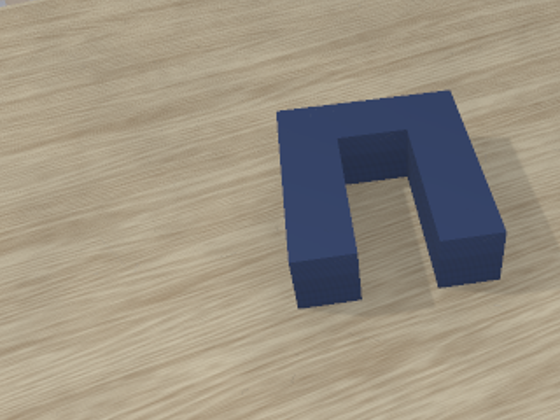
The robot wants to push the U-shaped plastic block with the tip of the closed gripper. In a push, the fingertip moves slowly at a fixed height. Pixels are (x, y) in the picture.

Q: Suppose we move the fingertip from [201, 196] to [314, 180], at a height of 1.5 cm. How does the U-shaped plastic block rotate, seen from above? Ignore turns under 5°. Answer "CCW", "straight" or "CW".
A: straight
